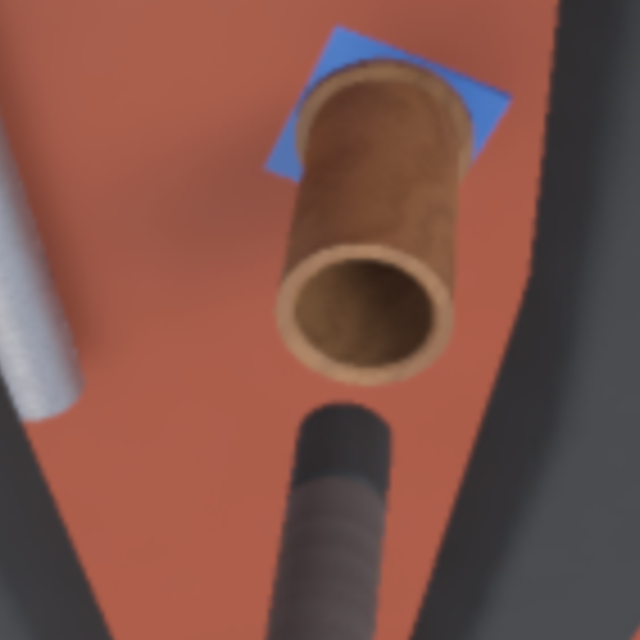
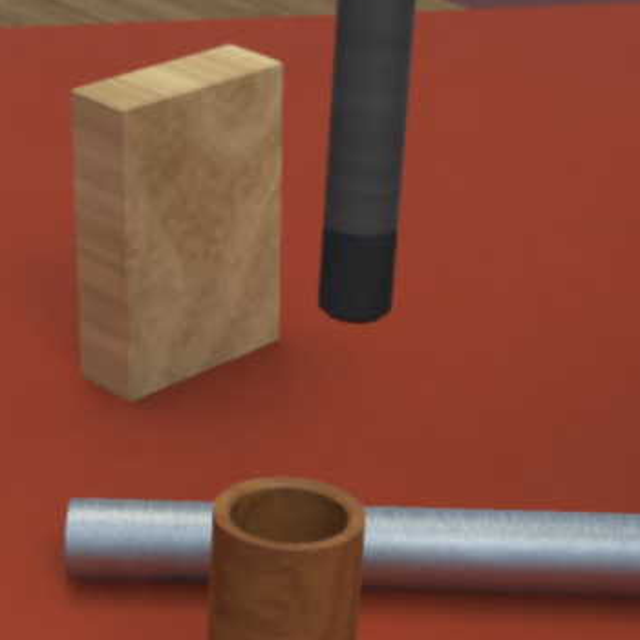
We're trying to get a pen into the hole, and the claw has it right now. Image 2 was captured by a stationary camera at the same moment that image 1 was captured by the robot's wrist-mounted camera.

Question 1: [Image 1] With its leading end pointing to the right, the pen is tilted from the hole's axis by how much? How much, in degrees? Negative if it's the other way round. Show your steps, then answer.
Leading end at (346, 432)
20 mm back along its center line: (328, 568)
If it were straight, that would be at (330, 568)
The difference has a component of 2.1 px to the left
At about 10.84 px/mm, that's 2.1 / 10.84 = 0.2 mm
Its rear end leans asin(0.2 / 20) = 1° that way, so its leading end points to the right
=> +1
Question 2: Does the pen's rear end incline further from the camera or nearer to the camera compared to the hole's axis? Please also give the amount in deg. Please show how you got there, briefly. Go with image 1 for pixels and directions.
Leading end at (346, 432)
20 mm back along its center line: (328, 568)
If it were straight, that would be at (330, 568)
The difference has a component of 0.1 px further from the camera
At about 7.51 px/mm, that's 0.1 / 7.51 = 0.0 mm
Its rear end leans asin(0.0 / 20) = 0° that way
=> 0°
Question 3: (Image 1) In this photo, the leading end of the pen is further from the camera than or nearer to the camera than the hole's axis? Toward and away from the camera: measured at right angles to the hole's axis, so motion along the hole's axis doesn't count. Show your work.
Image 1: leading end at (346, 432), hole at (364, 316)
Image 2: leading end at (354, 312), hole at (289, 512)
Let g be the gap along the axis, d the offset away from image 1's camera, and s the offset to the right in image 1
s ≈ -0.6 mm
In image 1 it looks 12.1 mm out along the axis: 0.58 g + 0.81 d = 12.1
In image 2 it looks 26.6 mm out along the axis: 0.88 g + 0.09 d - 0.46 s = 26.6
Solving: g = 30.6 mm, d = -7.0 mm
=> Nearer
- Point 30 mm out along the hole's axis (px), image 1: (346, 479)
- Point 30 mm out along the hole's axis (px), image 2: (301, 311)
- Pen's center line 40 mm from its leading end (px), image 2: (375, 15)
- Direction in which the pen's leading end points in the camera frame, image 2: [-0.05, 0.94, 0.34]
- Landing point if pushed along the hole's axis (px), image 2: (339, 517)
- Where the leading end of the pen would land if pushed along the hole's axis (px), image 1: (364, 269)
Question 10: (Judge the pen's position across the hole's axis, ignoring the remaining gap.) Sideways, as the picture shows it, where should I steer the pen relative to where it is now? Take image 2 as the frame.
Further left
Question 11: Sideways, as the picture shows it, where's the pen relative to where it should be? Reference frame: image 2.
Too far right
